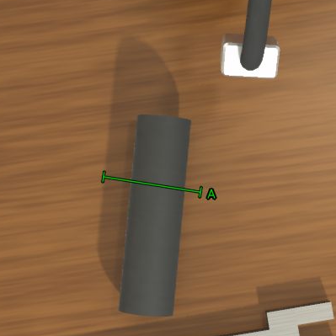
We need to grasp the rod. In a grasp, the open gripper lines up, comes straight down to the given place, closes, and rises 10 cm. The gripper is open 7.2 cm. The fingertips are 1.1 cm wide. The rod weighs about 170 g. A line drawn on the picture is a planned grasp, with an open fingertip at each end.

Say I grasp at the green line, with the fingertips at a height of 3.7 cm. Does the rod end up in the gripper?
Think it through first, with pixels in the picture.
Open fingertips: [103, 176] and [200, 192]
Way in: clear.
The fingers overlap it by 0.4 cm from their tips.
They meet a corner or a slope.
That's too steep for friction to hold.
Answer: No
